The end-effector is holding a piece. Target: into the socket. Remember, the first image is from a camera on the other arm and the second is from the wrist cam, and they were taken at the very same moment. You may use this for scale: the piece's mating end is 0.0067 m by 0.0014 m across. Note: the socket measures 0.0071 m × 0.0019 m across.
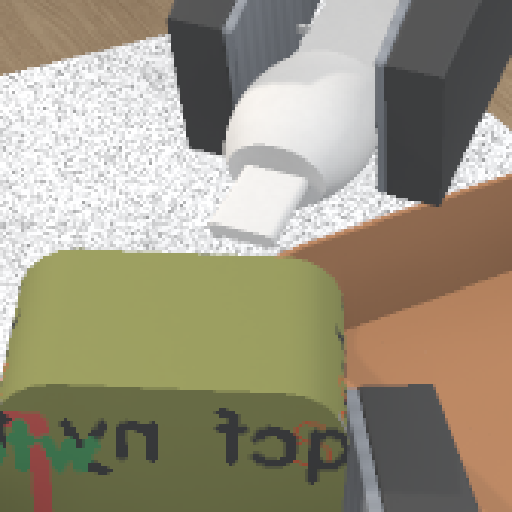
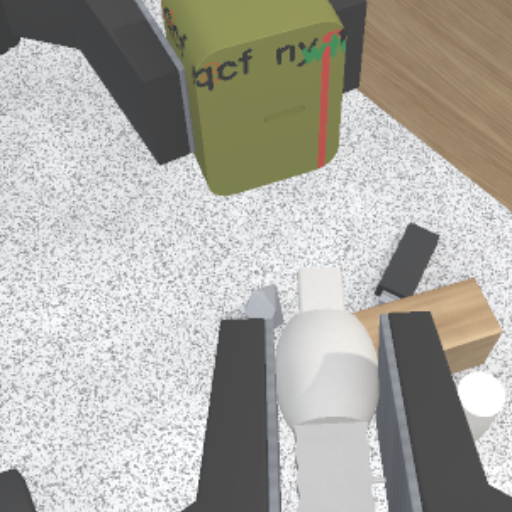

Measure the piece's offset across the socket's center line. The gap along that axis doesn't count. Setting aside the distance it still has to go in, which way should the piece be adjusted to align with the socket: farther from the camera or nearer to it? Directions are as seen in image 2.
Farther
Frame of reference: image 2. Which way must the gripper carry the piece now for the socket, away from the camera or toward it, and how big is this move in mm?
Away from the camera, 1.4 mm.
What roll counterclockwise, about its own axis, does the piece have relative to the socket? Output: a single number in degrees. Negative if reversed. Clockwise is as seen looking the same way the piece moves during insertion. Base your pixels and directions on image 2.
0
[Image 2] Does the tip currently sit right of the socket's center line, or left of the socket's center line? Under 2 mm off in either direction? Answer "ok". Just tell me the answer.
Left
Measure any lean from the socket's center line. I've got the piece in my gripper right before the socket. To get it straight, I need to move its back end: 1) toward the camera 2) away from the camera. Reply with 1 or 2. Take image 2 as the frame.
2
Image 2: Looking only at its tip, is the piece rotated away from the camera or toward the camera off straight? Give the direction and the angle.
Away from the camera, 11°
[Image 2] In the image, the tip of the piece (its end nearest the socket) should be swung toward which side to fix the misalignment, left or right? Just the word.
left
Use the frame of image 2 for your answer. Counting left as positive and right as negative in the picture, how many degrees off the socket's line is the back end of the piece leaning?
17°
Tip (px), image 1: (241, 235)
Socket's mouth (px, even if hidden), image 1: (155, 435)
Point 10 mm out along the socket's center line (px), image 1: (163, 358)
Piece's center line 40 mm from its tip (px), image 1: (373, 14)
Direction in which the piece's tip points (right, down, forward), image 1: [-0.37, 0.68, -0.63]
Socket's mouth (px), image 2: (284, 114)
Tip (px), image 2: (319, 270)
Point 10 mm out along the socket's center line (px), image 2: (307, 160)
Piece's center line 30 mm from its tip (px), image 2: (332, 450)
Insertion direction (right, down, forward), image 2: [-0.39, -0.83, 0.40]
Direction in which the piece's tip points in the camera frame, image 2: [-0.07, -0.84, 0.53]
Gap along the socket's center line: 29.5 mm
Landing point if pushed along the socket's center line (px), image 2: (249, 125)
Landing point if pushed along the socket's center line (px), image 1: (231, 441)
